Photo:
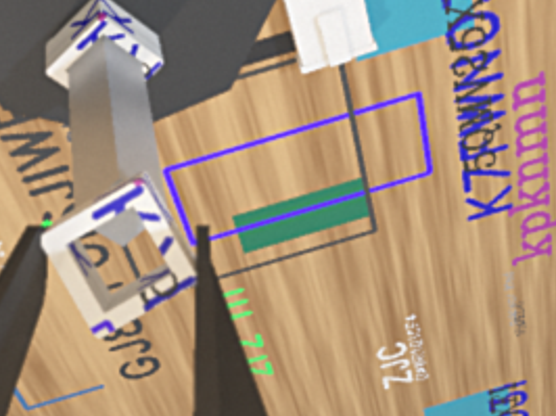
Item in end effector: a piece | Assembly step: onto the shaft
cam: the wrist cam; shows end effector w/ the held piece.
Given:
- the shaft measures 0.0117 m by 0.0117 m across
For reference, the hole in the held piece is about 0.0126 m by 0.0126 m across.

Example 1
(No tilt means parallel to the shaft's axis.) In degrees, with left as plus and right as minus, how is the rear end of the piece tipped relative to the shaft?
+6.4°

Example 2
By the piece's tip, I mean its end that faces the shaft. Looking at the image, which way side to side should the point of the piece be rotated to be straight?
Left

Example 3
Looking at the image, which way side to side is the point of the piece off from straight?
Right

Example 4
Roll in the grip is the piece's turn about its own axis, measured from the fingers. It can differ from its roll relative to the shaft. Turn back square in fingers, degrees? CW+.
+30.0°

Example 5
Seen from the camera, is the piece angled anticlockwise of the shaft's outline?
No

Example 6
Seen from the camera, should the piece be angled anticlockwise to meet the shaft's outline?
Yes

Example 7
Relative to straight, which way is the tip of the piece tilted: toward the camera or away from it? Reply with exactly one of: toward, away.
away

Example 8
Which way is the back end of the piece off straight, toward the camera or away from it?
Toward the camera, by 33.3°.

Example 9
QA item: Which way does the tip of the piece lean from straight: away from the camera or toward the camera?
The tip leans 33.3° away from the camera.
